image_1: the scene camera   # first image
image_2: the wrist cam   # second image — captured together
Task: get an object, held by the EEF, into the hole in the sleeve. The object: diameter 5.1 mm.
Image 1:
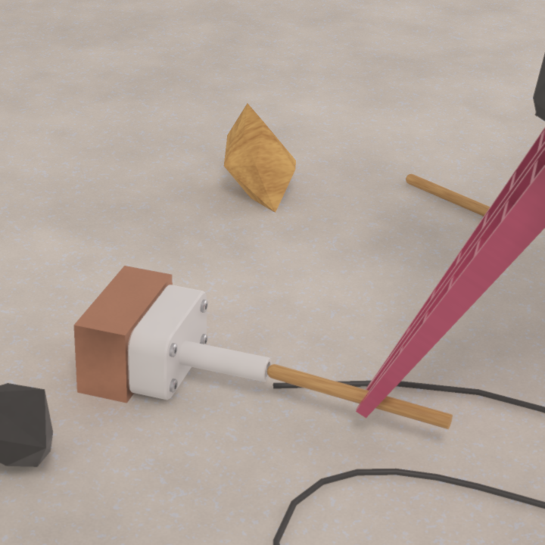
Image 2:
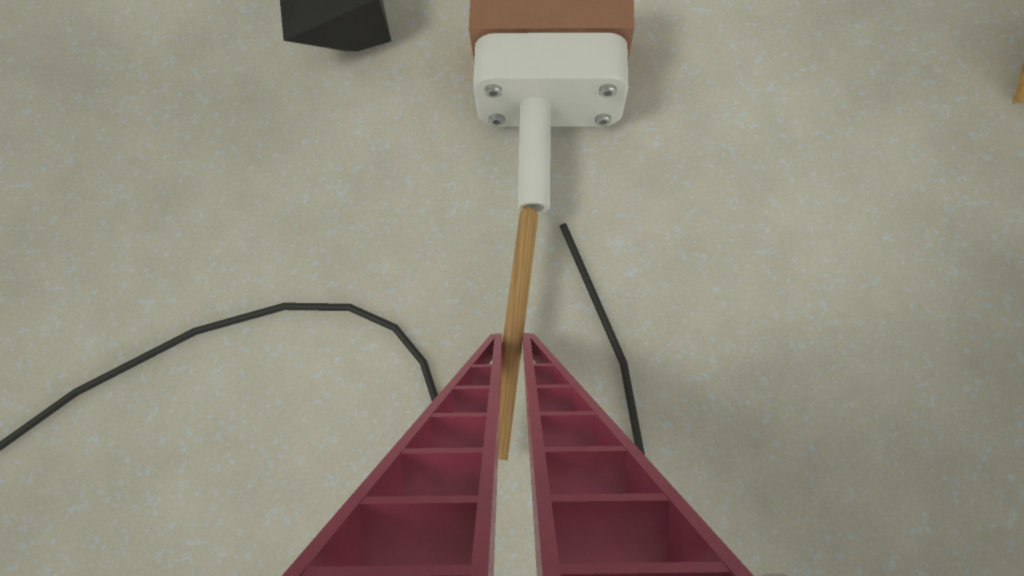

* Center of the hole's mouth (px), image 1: (267, 369)
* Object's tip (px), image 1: (267, 369)
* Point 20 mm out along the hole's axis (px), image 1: (323, 381)
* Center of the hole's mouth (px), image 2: (533, 208)
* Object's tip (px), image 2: (529, 207)
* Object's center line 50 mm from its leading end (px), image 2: (505, 395)
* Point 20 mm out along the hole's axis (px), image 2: (532, 279)
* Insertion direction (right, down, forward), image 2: [0.03, -0.96, 0.29]
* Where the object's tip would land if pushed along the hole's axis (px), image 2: (529, 207)
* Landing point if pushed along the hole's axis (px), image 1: (267, 369)
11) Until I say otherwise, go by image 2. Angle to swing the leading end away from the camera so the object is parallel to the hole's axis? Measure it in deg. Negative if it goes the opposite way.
+1
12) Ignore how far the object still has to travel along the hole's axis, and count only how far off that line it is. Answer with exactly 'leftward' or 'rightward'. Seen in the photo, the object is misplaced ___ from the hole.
leftward
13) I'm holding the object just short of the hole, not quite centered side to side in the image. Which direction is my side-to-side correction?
Rightward.
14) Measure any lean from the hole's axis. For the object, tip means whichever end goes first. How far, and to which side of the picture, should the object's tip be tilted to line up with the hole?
6° to the left
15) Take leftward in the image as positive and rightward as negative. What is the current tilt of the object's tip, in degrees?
-6°
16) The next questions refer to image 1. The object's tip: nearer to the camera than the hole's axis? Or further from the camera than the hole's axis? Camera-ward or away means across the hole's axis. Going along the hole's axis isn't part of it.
Nearer
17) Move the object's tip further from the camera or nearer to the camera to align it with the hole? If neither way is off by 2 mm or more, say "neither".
neither
